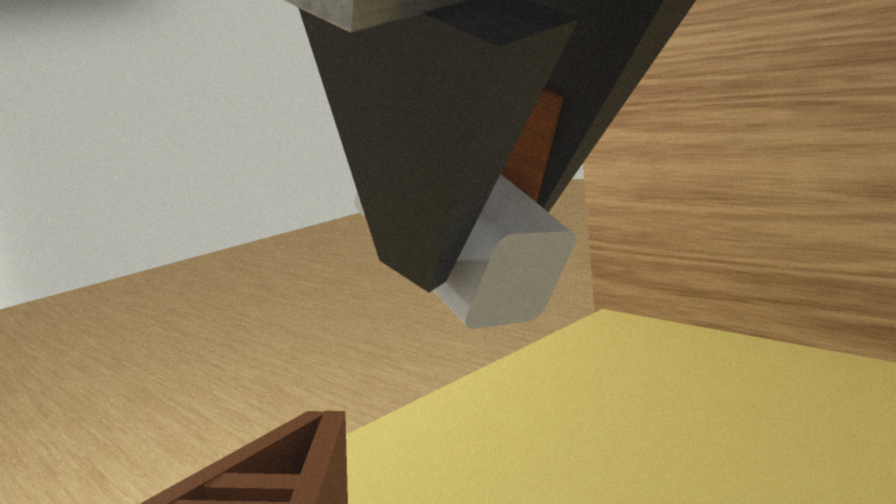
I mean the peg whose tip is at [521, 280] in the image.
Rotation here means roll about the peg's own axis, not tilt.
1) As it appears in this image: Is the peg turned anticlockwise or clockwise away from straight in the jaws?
clockwise
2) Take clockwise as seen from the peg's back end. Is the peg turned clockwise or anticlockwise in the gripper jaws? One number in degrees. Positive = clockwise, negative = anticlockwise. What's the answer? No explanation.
-13
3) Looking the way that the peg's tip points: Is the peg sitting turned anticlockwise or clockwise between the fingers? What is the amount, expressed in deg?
13° anticlockwise
